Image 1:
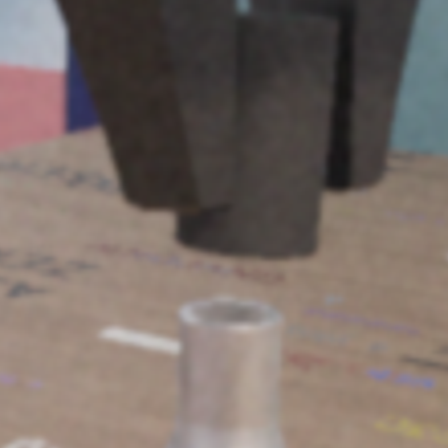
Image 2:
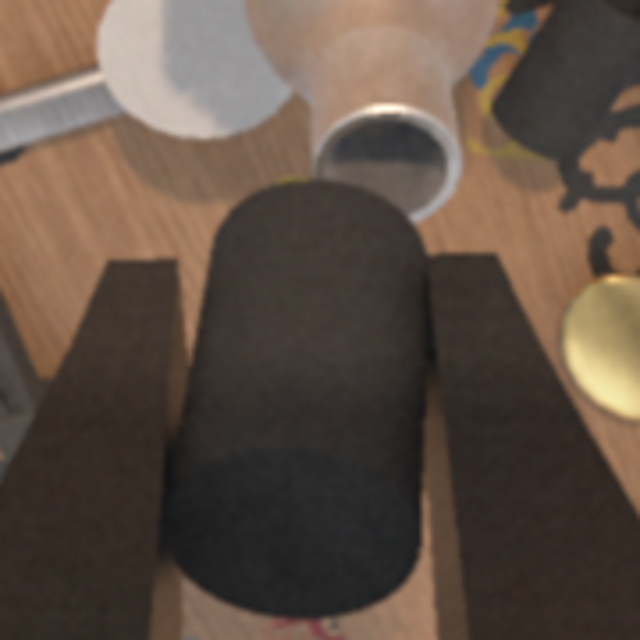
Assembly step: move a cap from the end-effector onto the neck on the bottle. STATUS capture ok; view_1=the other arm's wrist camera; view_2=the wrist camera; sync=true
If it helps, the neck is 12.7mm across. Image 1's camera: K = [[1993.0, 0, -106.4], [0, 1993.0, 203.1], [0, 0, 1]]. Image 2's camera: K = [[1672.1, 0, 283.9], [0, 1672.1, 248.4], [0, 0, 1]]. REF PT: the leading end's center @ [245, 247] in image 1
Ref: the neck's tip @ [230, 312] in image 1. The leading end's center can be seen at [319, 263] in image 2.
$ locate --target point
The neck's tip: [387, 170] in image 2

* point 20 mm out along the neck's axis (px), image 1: [236, 156]
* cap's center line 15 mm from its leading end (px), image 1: [254, 130]
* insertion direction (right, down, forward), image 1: [0.00, 0.98, 0.22]
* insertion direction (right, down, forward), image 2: [0.00, -0.62, 0.79]
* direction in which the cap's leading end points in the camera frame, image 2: [0.08, -0.64, 0.76]
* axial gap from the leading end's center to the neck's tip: 7 mm
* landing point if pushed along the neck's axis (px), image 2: [317, 214]
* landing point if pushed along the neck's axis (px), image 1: [243, 298]

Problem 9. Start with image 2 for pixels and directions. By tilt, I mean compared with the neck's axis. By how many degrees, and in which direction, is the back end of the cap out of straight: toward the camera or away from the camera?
2°, away from the camera

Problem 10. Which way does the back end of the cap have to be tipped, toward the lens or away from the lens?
Toward the lens

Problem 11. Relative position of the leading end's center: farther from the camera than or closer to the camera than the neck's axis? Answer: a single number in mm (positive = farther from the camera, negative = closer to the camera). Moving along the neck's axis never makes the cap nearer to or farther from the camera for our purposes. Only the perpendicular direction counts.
4

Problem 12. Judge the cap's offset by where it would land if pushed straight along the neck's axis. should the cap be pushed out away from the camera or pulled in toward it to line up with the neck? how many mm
pulled in toward the camera, 4 mm

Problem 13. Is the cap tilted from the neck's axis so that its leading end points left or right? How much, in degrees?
5 deg right

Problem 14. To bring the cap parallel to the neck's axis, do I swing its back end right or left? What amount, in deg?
5 deg right
